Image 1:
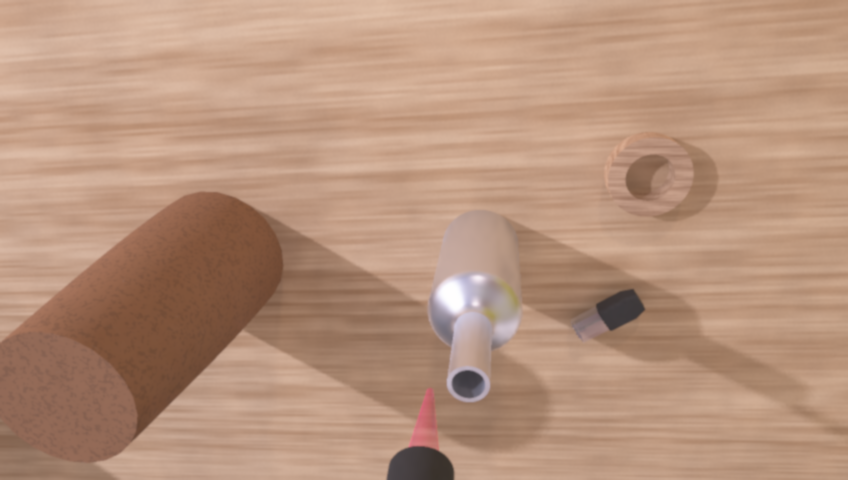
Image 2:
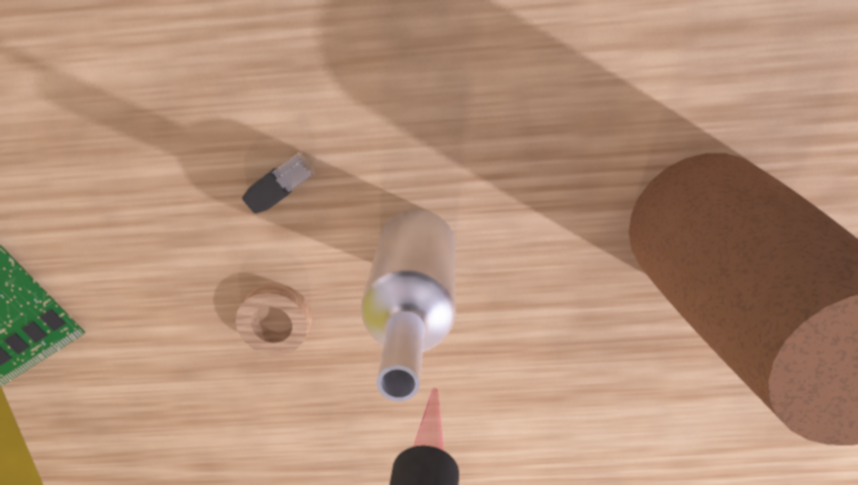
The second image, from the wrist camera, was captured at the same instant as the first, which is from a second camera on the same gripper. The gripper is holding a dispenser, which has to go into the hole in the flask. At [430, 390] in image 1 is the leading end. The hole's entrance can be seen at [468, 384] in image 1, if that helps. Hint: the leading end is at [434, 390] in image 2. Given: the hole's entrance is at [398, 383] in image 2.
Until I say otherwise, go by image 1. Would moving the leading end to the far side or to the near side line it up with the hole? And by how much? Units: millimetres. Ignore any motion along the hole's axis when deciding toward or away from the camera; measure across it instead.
near side, 1.7 mm

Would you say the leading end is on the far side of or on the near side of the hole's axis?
far side

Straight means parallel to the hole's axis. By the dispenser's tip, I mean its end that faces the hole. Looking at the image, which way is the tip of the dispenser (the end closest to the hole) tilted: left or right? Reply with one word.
left

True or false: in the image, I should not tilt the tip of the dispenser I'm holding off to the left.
True

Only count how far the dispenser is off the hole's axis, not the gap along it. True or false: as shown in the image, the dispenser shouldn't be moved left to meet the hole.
True

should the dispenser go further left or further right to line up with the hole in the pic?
further right
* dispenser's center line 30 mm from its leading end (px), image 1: [422, 457]
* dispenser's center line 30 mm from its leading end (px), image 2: [427, 457]
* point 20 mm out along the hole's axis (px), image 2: [392, 424]
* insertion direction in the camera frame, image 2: [0.03, -0.38, 0.92]
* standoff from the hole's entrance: 3.9 mm
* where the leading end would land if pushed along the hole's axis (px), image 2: [435, 382]
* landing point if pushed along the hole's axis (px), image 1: [431, 383]
